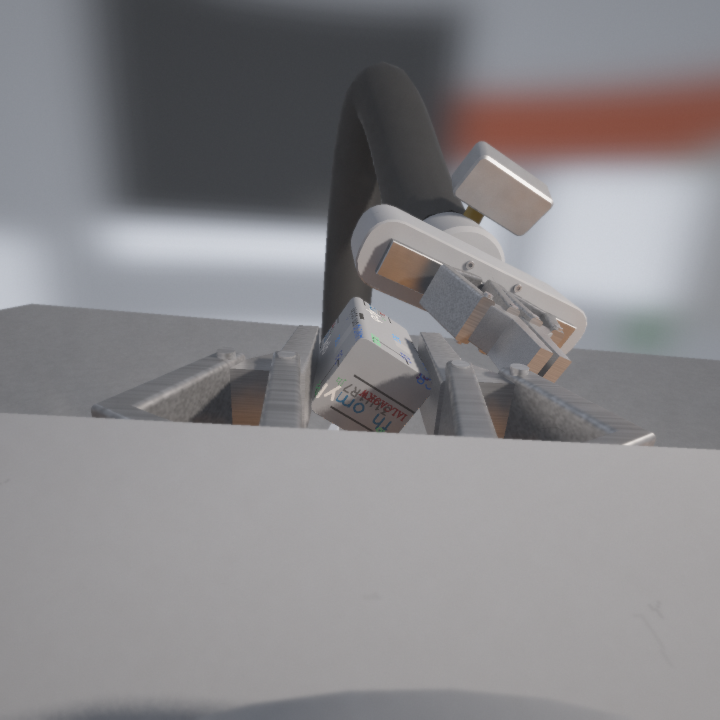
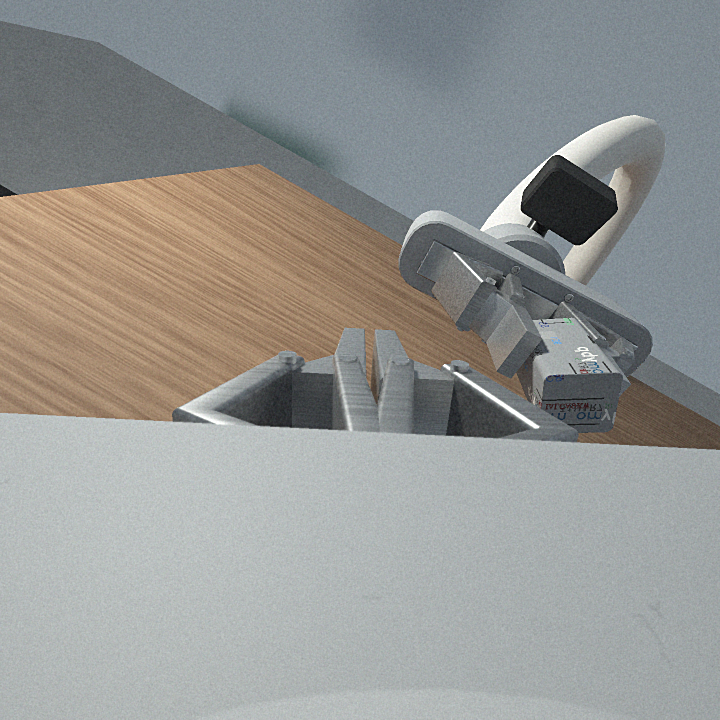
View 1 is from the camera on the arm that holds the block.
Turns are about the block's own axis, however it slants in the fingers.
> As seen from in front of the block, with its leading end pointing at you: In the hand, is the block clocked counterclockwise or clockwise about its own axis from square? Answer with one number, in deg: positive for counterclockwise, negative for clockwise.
31.7
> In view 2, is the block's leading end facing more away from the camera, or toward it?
toward
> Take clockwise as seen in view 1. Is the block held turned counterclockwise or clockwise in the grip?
clockwise
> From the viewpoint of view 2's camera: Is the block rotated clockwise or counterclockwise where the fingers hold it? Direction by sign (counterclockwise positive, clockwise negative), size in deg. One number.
31.7
